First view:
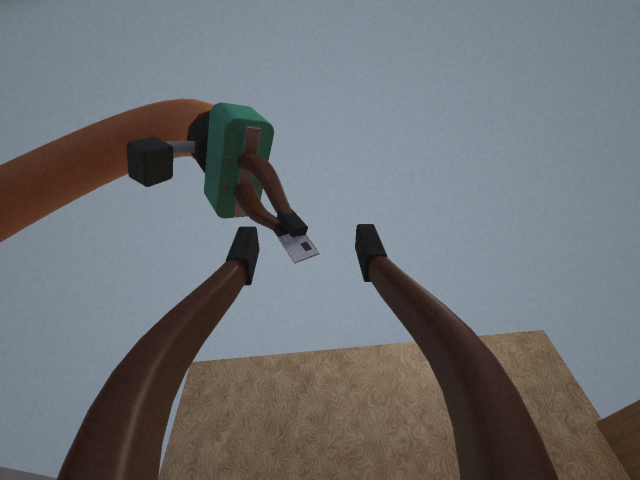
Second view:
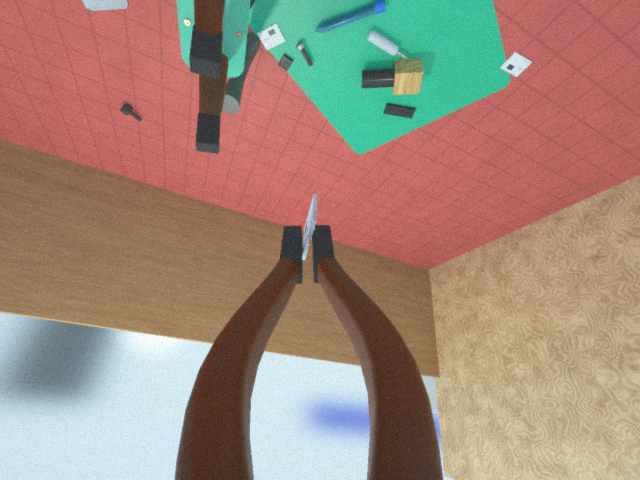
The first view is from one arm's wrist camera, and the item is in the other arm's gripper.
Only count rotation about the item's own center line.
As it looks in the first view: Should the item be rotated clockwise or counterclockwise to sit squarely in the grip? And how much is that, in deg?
Clockwise, 15.0 degrees

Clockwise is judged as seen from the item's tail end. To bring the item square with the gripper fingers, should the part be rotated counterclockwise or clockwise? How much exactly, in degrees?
Counterclockwise, 15.0 degrees

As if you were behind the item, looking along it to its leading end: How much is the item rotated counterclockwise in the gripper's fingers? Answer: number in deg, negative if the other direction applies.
-15.0
